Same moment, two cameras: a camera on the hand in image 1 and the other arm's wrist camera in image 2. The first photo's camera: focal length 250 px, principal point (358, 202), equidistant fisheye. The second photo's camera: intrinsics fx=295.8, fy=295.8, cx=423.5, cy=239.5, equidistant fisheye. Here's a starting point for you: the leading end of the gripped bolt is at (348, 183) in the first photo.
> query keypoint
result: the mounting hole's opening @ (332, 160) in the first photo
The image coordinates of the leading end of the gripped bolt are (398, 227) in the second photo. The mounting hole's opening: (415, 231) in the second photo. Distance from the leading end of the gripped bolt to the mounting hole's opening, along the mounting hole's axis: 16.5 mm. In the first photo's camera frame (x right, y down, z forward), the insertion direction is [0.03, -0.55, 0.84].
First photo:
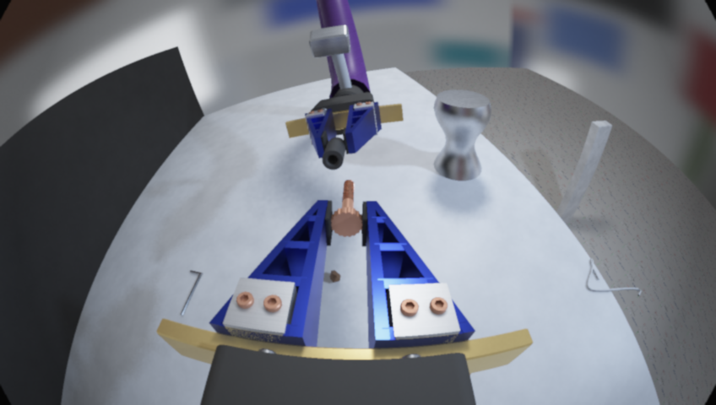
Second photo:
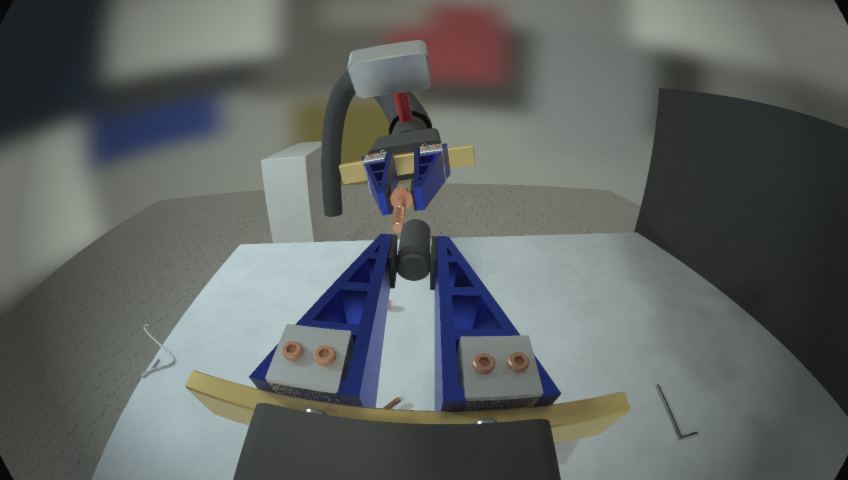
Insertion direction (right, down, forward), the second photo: [-0.02, 0.56, -0.82]
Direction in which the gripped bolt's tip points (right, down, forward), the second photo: [0.01, 0.55, -0.83]
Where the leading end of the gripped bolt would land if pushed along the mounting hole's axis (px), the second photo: (394, 246)
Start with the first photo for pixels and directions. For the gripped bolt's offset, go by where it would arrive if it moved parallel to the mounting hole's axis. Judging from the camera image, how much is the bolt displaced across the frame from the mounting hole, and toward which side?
12 mm toward the right
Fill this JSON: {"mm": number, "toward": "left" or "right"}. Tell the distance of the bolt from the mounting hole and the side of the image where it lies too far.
{"mm": 12, "toward": "right"}
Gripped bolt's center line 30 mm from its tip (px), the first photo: (347, 215)
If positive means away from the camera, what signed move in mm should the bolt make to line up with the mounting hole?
-5 mm
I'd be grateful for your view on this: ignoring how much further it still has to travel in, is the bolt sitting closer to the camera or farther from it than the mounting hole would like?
farther
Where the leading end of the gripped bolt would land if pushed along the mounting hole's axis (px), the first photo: (350, 171)
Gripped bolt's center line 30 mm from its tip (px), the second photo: (401, 202)
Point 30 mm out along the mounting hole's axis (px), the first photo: (325, 184)
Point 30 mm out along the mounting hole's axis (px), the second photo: (418, 201)
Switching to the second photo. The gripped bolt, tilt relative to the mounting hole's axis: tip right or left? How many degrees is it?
Right, 1 degree
